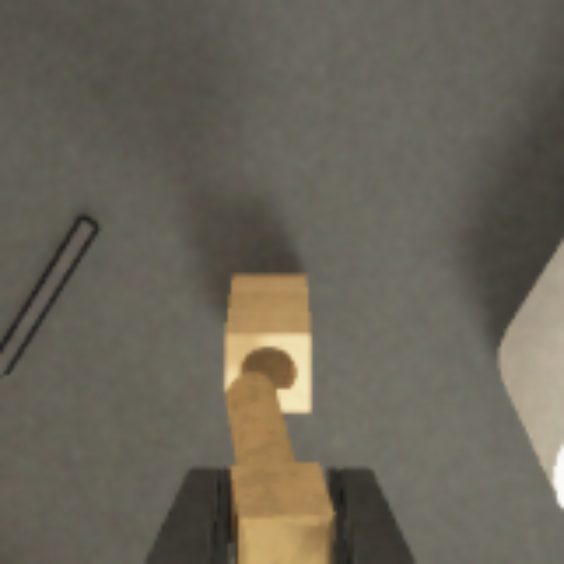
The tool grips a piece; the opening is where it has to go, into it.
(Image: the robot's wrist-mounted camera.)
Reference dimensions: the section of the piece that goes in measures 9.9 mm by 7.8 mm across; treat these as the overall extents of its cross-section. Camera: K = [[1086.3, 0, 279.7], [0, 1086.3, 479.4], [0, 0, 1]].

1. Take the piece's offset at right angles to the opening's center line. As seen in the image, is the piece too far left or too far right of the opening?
Too far left

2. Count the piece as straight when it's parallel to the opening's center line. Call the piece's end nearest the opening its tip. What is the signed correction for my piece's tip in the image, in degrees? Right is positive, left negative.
6°

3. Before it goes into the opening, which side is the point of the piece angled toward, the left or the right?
It's angled toward the left.
